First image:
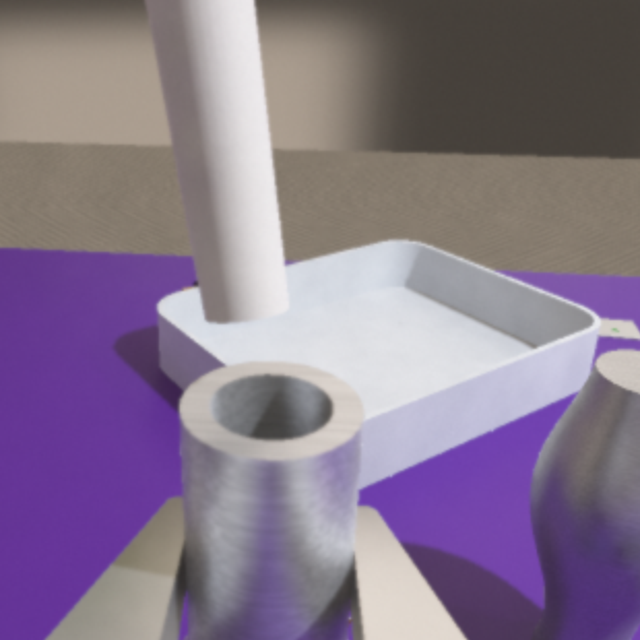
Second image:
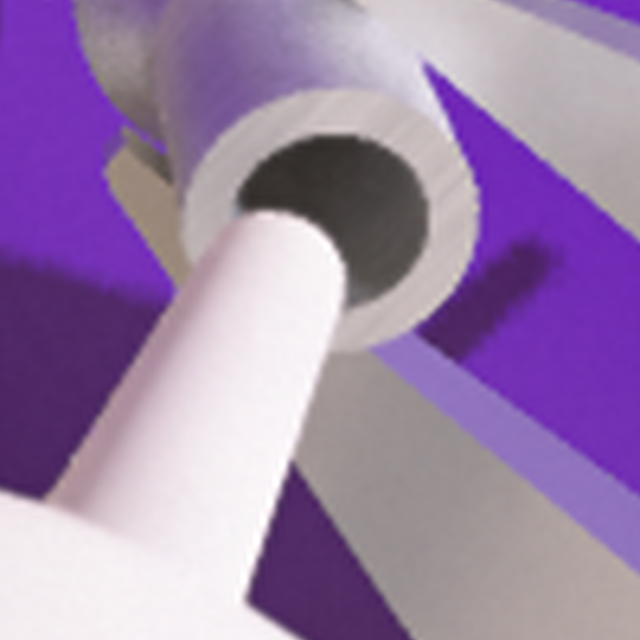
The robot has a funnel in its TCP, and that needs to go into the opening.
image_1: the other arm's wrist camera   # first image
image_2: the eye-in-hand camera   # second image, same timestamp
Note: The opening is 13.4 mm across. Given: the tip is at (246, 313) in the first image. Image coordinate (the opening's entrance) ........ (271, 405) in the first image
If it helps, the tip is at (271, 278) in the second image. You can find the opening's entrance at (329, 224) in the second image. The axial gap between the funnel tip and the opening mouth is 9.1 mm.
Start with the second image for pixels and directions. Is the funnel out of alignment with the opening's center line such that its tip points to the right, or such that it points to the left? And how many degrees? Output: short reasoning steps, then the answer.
Tip at (271, 278)
30 mm back along its center line: (169, 494)
If it were straight, that would be at (331, 518)
The difference has a component of 149.4 px to the left
At about 18.9 px/mm, that's 149.4 / 18.9 = 7.9 mm
Its rear end leans asin(7.9 / 30) = 15° that way, so its tip points to the right
Final answer: 15° right
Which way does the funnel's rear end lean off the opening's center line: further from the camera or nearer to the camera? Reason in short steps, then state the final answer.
Tip at (271, 278)
30 mm back along its center line: (169, 494)
If it were straight, that would be at (331, 518)
The difference has a component of 48.9 px nearer to the camera
At about 16.27 px/mm, that's 48.9 / 16.27 = 3.0 mm
Its rear end leans asin(3.0 / 30) = 6° that way, so its tip points further from the camera
Final answer: nearer
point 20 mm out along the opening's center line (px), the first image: (274, 228)
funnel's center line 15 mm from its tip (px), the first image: (225, 174)
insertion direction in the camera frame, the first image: [0.01, 0.92, 0.40]
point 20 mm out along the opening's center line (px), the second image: (371, 358)
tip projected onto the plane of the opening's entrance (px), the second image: (257, 221)
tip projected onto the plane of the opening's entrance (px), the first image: (246, 385)
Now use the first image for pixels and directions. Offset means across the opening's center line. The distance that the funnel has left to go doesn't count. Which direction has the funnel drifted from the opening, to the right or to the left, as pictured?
It has drifted to the left.
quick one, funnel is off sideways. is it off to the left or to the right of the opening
to the left
